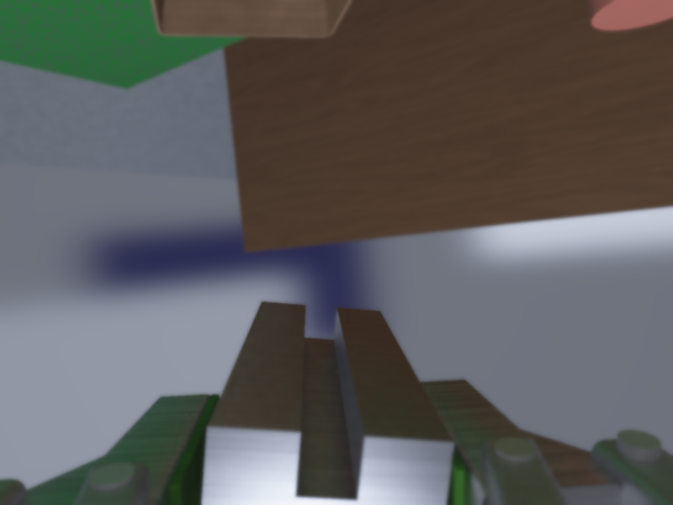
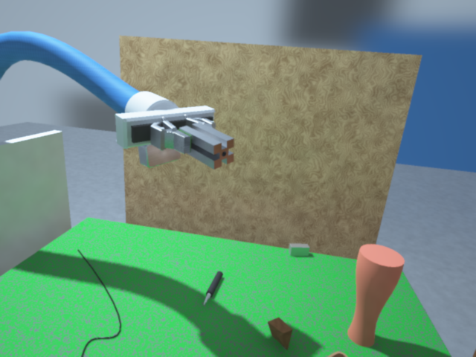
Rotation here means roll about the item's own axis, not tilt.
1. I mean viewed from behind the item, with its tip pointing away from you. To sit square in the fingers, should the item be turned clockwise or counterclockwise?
counterclockwise
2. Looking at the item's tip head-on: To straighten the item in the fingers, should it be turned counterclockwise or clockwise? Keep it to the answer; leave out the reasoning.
clockwise
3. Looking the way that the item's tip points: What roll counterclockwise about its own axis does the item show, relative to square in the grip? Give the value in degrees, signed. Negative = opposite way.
-7
